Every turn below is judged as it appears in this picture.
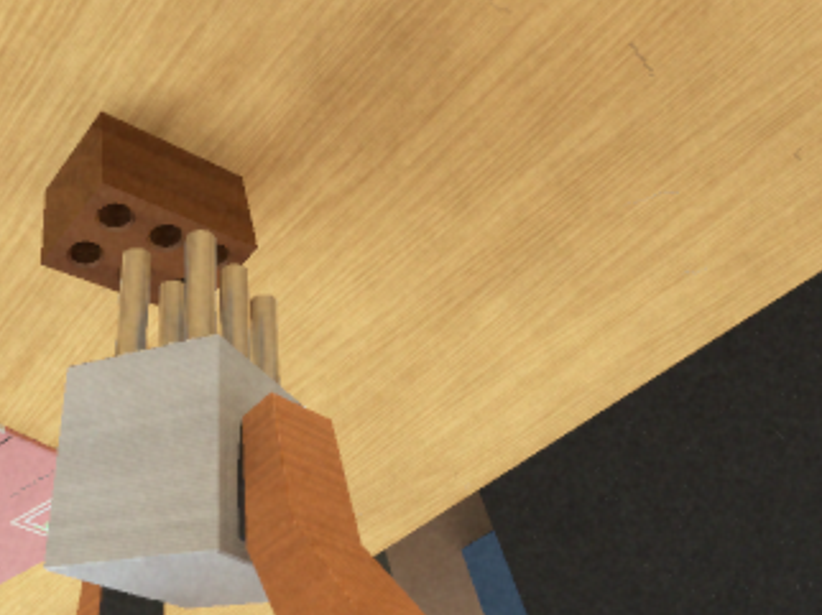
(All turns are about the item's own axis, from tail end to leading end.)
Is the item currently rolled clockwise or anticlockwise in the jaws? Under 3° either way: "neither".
clockwise
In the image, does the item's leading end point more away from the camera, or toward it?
away
